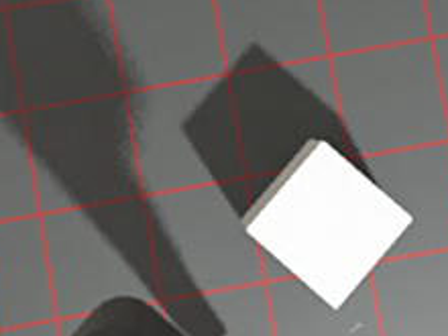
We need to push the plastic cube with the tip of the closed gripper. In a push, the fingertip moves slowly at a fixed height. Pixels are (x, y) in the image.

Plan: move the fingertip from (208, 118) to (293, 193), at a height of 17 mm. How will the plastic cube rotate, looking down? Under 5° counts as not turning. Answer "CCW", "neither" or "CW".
neither
